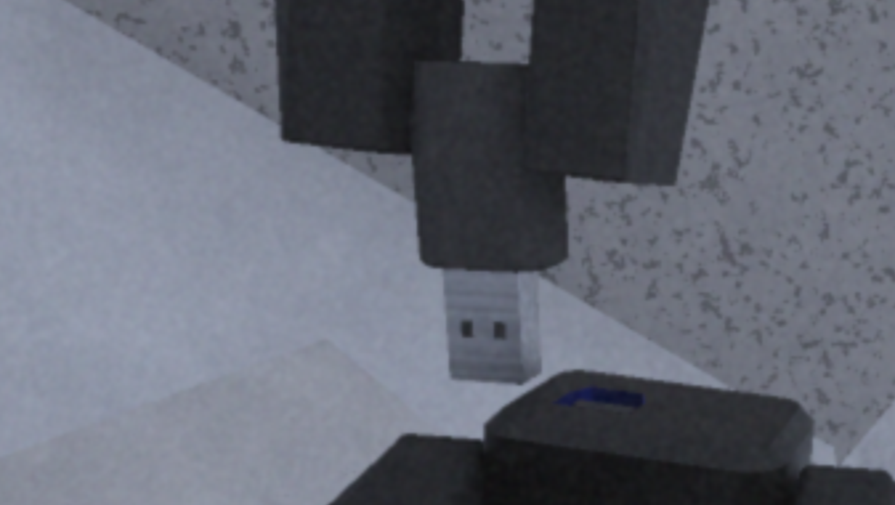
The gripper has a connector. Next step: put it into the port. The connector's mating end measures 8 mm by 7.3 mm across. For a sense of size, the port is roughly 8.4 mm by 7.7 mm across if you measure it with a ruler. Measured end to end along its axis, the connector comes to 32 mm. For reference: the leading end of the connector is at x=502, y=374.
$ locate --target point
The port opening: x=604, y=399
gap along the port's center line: 1.2 mm
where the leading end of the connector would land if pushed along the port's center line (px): x=502, y=385
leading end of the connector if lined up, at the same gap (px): x=604, y=388
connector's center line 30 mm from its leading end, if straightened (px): x=507, y=85
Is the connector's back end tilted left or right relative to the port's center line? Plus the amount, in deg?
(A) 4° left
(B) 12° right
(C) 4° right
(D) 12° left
A
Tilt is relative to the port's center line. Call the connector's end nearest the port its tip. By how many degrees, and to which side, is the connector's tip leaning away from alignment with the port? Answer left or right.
4 degrees, right
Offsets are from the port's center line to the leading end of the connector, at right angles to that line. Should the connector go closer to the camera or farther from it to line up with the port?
Closer
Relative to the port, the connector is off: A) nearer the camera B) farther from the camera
B
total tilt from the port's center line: 4°
